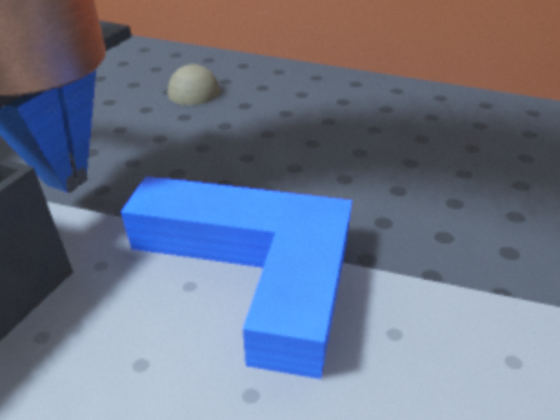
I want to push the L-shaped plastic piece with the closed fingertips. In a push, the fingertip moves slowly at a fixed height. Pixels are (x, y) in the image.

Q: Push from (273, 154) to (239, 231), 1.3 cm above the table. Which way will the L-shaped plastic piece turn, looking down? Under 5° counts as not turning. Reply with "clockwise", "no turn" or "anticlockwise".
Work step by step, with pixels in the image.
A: In the image, it goes mostly down.
The center of mass is at (257, 249).
The push's line passes left of the center of mass.
Pushing down, left of the center of mass, turns it counterclockwise.
Answer: anticlockwise
